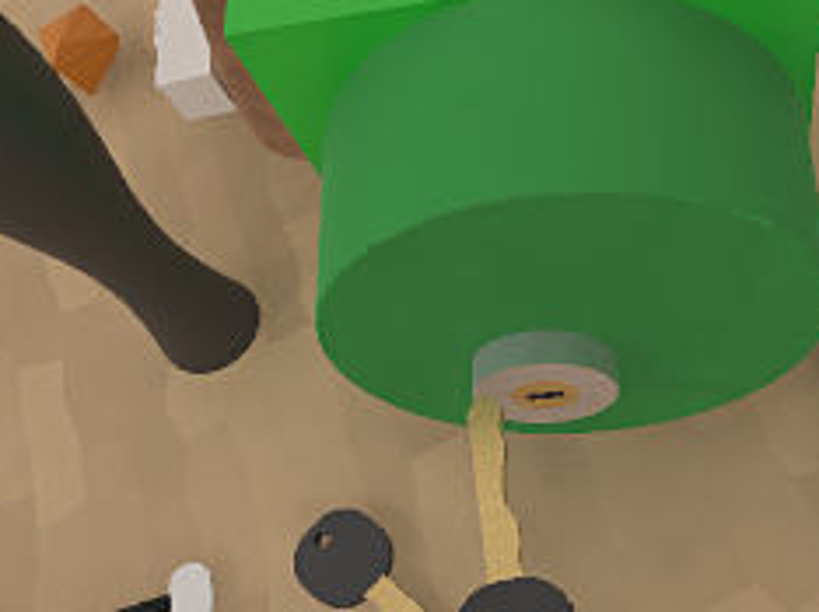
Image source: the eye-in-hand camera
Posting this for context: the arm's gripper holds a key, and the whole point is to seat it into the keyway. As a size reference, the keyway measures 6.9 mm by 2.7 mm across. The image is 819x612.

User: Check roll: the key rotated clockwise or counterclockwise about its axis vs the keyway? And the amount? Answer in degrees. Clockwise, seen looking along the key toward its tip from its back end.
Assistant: Unclear from this view: probably between 19° clockwise and 26° counterclockwise. A closer look or another angle would help.
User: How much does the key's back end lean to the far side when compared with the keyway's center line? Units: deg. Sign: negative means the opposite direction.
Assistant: +1
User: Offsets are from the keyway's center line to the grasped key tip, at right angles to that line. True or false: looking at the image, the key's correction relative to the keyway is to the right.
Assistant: True
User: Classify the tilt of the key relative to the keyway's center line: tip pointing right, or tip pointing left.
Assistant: left
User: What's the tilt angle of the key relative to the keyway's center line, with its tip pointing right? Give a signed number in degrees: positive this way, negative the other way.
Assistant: -6
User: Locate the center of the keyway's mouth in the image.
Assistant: (545, 395)
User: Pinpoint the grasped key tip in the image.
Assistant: (484, 397)
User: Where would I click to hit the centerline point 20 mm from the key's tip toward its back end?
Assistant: (498, 504)
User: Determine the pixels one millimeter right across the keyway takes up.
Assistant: 5.5
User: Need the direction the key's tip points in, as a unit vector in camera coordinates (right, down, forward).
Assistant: [-0.16, -0.94, 0.31]
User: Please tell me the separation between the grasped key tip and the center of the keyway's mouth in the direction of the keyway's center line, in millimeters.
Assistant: 1.7
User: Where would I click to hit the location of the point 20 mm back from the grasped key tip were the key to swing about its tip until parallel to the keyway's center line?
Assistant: (486, 504)
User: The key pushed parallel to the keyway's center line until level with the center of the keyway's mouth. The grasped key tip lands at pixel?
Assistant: (484, 388)
